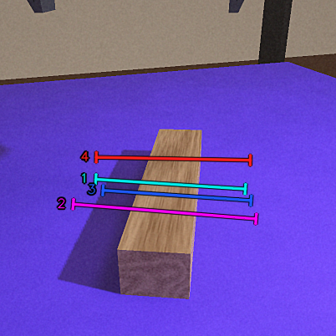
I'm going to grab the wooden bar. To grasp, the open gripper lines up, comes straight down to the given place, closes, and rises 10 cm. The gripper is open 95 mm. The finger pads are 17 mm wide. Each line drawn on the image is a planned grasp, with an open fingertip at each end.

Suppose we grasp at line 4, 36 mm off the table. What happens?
The fingers miss it, and close on air.
